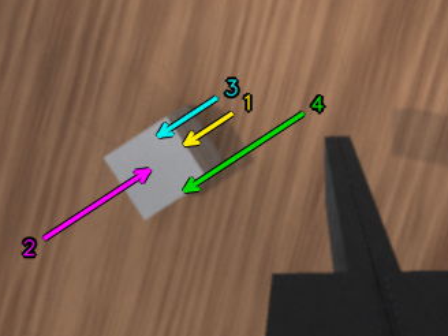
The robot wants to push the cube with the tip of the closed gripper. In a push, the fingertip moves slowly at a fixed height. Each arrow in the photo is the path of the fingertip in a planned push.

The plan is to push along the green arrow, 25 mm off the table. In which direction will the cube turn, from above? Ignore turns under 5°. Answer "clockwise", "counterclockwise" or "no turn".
clockwise
